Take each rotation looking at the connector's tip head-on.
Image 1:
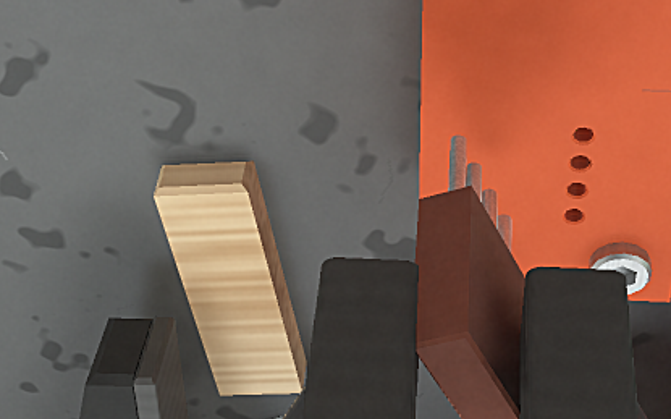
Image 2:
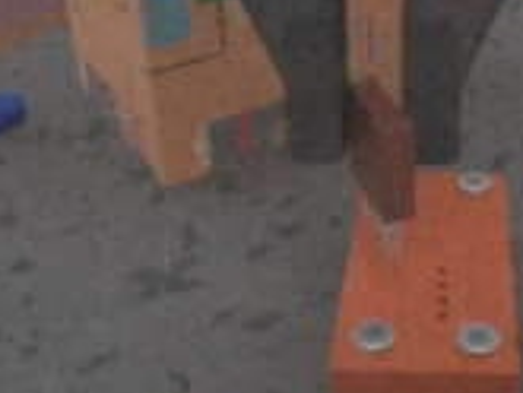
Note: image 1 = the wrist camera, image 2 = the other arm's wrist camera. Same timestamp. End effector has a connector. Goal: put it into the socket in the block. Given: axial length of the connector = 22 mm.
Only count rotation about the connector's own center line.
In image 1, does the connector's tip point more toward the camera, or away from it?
Away

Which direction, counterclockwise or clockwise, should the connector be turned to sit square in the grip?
Counterclockwise
